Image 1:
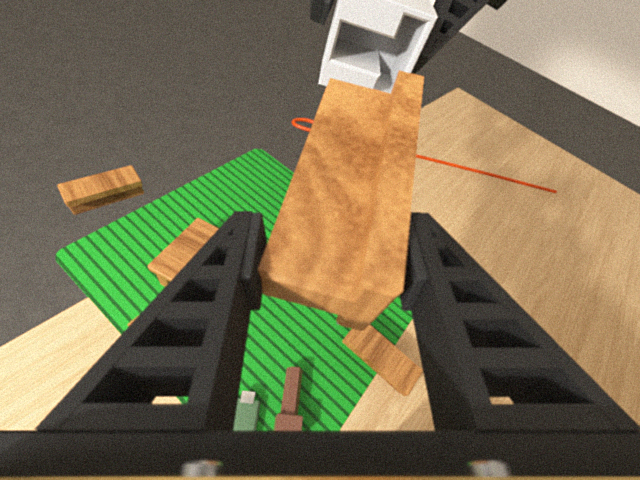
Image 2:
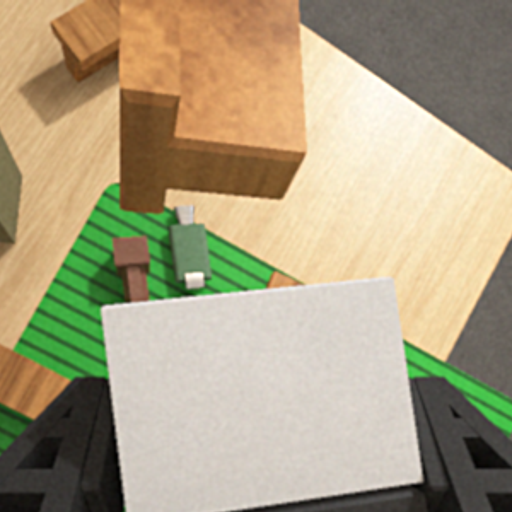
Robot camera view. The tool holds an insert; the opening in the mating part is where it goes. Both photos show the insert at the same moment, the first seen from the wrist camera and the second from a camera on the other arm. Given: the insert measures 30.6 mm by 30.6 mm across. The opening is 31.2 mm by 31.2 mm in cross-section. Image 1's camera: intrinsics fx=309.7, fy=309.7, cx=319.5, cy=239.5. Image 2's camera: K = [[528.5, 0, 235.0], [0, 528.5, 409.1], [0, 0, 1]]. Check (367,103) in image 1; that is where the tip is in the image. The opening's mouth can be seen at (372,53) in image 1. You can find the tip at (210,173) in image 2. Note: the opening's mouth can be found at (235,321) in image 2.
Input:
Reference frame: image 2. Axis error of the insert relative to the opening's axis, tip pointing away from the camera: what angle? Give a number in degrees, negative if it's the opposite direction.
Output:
-9

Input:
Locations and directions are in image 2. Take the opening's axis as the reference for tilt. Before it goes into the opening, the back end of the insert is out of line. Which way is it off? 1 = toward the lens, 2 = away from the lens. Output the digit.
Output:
2

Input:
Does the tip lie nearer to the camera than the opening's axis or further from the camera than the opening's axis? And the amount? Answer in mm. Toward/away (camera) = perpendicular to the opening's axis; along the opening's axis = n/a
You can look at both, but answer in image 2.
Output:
Further, 7 mm

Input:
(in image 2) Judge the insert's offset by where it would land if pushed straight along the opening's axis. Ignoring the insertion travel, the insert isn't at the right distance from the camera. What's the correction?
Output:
Bring it closer to the camera.

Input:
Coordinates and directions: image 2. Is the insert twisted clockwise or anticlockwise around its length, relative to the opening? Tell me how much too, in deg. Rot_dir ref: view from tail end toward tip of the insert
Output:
Anticlockwise, 6 degrees

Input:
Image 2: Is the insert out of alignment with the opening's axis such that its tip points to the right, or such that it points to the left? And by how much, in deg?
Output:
Left, 6 degrees

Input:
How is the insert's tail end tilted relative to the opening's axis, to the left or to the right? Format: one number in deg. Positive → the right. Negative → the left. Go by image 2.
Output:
+6

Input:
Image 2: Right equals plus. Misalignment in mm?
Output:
-1 mm

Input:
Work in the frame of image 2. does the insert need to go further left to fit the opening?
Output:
no
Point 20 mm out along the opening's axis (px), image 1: (374,76)
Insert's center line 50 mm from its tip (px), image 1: (341,207)
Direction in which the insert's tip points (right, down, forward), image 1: [0.23, -0.83, 0.51]
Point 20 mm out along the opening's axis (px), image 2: (218,198)
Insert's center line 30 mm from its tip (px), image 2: (207,26)
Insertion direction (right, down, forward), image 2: [0.13, 0.99, -0.03]
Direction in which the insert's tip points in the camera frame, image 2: [0.03, 0.98, -0.18]
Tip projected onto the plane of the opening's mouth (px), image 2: (231,330)
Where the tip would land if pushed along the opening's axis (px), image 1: (366,70)

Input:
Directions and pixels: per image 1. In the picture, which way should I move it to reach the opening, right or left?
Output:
right

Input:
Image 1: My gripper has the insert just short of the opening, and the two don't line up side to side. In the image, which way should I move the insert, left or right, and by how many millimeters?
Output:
Right, 3 mm
